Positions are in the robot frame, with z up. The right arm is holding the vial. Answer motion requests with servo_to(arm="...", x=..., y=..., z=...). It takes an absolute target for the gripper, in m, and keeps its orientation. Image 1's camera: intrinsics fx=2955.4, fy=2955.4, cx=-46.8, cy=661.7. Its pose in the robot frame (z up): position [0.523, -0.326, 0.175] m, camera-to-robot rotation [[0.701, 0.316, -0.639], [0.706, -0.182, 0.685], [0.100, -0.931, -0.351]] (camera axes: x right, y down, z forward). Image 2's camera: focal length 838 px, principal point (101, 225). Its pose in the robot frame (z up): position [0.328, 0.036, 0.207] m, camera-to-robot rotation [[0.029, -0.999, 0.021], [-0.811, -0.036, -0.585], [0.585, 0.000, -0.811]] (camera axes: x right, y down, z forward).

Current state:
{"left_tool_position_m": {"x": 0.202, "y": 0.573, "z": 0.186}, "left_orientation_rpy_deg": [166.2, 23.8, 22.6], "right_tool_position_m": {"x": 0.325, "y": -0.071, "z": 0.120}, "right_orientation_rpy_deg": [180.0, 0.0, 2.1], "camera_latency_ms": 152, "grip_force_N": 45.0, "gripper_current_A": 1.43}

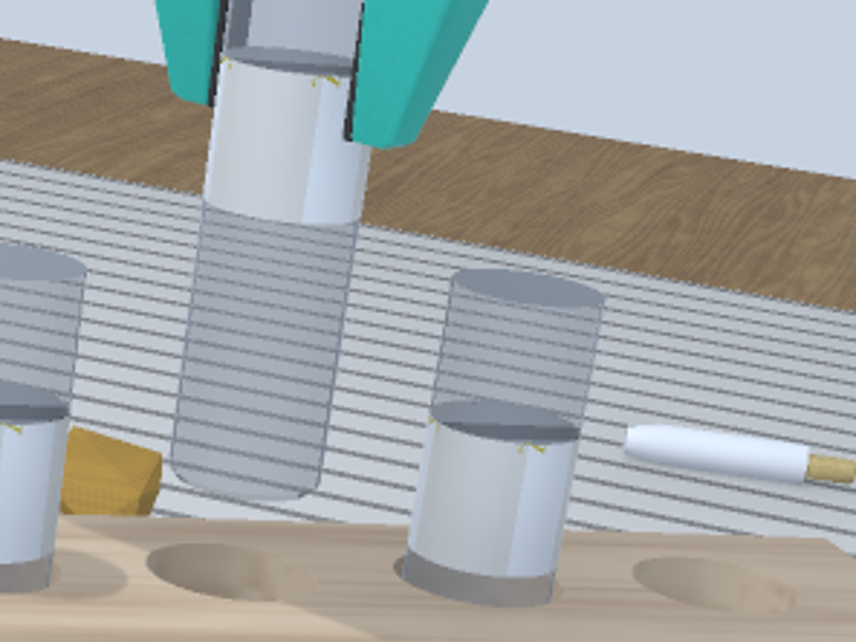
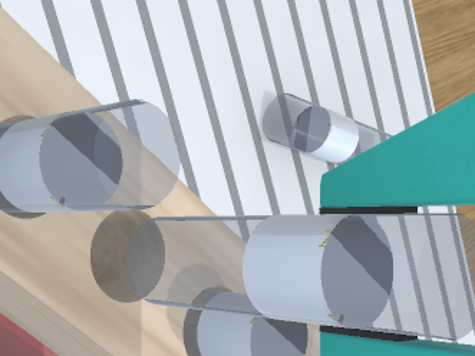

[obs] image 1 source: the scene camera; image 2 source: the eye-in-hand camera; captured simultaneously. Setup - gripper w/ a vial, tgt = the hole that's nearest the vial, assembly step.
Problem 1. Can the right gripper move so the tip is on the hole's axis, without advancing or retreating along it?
servo_to(arm="right", x=0.326, y=-0.072, z=0.120)
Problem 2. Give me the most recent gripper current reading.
1.43 A
